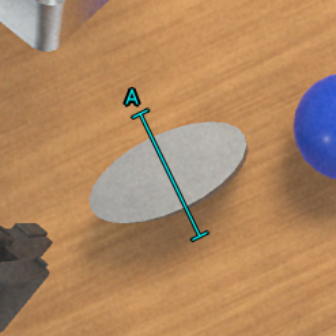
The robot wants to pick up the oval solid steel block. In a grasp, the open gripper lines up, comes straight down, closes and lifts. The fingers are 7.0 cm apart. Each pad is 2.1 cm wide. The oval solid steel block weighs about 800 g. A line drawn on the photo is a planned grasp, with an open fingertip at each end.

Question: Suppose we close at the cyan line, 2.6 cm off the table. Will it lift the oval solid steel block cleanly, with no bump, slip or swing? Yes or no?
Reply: Yes
